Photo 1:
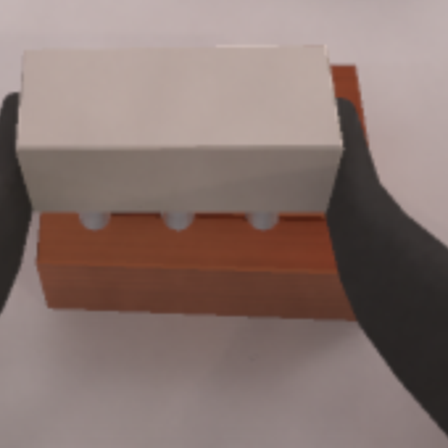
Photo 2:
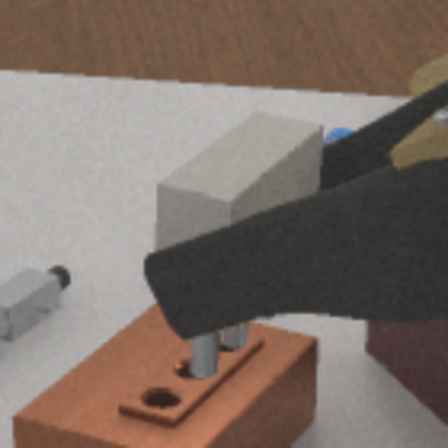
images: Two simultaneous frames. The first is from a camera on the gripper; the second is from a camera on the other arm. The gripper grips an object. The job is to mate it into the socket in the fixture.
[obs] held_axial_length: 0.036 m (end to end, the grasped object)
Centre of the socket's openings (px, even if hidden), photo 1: (208, 177)
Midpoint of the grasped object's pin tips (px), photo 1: (177, 213)
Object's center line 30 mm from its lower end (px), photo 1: (175, 117)
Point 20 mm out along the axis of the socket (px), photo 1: (210, 112)
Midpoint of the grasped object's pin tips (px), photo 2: (234, 341)
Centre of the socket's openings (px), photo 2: (193, 369)
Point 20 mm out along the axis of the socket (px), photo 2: (193, 271)
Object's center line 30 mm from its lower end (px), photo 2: (242, 184)
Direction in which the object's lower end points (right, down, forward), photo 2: [-0.06, 0.84, 0.55]
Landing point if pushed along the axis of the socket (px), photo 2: (233, 394)
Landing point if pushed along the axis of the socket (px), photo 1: (178, 244)
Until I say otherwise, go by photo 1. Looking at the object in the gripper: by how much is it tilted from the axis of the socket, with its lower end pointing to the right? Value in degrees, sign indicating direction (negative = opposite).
0
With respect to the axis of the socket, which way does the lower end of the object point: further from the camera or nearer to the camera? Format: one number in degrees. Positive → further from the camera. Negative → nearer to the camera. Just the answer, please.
3
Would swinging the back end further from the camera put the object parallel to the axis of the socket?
Yes
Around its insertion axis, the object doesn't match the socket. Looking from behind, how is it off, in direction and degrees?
Counter-clockwise by 2°
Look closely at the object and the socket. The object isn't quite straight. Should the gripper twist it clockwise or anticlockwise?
clockwise
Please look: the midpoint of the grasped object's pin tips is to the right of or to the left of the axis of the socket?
Left
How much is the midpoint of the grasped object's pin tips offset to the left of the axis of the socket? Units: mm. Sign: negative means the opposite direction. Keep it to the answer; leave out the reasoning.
4.6
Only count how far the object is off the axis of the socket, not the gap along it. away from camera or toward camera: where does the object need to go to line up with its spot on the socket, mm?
away from camera, 11.0 mm
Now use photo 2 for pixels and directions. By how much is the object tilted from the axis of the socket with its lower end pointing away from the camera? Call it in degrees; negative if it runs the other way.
1
